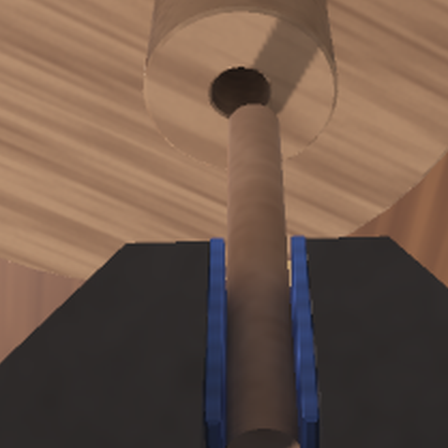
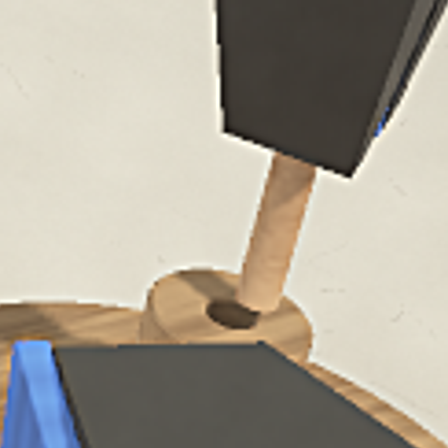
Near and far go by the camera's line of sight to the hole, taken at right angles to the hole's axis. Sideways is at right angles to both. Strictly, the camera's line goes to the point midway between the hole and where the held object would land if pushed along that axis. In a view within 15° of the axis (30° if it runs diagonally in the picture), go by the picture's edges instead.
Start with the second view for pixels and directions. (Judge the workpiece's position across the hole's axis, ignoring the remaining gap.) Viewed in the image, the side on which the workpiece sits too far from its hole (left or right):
Right

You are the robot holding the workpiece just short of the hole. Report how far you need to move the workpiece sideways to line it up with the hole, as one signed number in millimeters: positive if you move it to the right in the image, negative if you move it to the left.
-2.3 mm

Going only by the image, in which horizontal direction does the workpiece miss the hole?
Rightward
